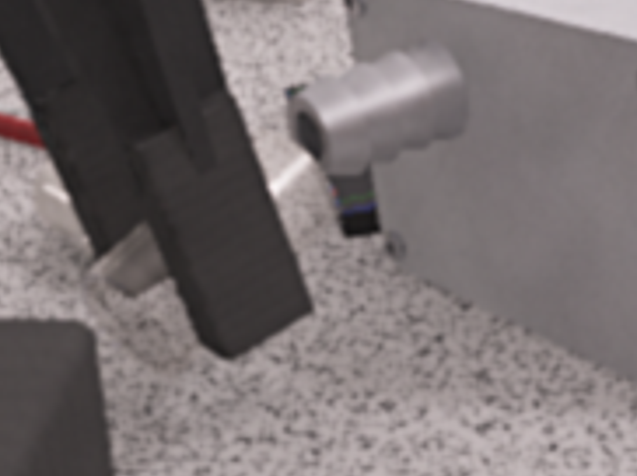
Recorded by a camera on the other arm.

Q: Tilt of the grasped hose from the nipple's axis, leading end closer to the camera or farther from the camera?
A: Farther
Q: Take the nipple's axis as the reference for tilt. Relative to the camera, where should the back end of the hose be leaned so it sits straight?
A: Away from the camera
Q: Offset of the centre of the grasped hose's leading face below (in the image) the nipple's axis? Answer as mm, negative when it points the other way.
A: 5.8
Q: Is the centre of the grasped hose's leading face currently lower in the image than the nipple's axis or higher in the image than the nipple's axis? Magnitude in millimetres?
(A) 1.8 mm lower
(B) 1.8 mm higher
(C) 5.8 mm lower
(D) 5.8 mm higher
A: C
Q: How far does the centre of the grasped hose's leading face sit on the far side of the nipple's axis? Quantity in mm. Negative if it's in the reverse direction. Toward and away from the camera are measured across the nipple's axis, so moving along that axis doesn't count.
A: 6.0
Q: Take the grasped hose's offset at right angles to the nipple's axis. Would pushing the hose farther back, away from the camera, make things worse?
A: Yes
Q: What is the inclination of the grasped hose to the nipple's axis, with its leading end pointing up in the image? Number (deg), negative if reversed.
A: 19
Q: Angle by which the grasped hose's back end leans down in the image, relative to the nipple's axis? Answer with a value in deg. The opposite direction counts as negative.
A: 19
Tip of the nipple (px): [309, 135]
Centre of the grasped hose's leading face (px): [287, 179]
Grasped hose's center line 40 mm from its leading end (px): [131, 326]
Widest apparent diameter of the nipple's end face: 84 px
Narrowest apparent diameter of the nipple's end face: 36 px
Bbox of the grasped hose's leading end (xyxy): [238, 127, 336, 229]
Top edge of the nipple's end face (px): [294, 96]
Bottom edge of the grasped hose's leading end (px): [324, 229]
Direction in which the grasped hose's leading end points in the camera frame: [0.56, -0.67, 0.49]
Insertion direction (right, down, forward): [0.79, -0.38, 0.47]
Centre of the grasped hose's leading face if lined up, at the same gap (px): [289, 142]
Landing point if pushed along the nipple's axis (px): [306, 172]
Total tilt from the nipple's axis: 21°
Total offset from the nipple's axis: 8.3 mm
